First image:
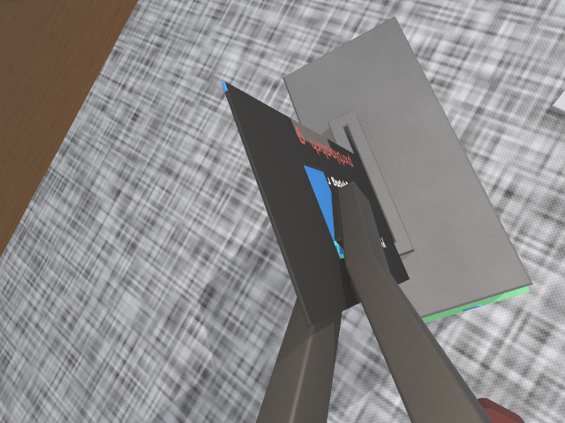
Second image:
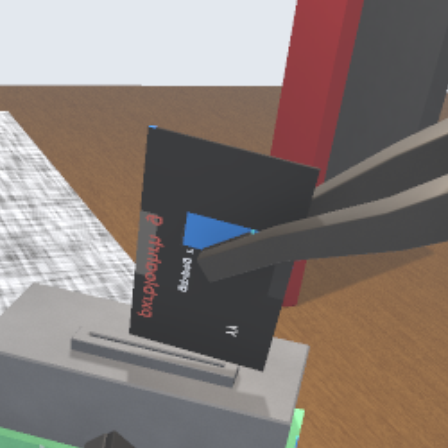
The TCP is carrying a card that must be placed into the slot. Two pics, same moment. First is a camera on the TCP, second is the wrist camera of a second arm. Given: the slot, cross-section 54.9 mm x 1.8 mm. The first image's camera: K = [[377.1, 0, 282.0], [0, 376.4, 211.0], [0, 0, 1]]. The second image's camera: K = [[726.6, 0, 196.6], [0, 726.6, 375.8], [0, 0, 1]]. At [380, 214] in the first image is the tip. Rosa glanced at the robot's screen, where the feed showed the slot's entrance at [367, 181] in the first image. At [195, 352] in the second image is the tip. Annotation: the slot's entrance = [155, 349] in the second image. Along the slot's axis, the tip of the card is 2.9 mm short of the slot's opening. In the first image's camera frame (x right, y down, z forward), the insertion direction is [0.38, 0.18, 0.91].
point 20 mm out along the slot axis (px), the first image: [358, 167]
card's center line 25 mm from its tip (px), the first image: [360, 210]
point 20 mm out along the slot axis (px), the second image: [160, 304]
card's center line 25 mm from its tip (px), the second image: [204, 302]
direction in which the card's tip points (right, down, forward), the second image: [-0.13, 0.70, 0.70]
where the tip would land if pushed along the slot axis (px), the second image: [194, 358]
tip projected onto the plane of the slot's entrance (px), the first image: [381, 215]

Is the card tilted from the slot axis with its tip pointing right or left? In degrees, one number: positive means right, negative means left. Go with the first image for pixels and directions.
8

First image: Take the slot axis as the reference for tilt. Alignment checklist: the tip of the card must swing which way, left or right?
left

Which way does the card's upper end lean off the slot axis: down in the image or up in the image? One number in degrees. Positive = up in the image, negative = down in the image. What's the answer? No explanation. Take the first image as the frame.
-7

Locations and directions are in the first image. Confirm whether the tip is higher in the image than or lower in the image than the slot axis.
lower

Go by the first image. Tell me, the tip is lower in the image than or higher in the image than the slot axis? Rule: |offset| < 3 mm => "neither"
lower

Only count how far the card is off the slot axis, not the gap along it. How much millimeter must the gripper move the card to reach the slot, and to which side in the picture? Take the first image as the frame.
5 mm to the left

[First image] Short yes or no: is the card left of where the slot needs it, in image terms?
No
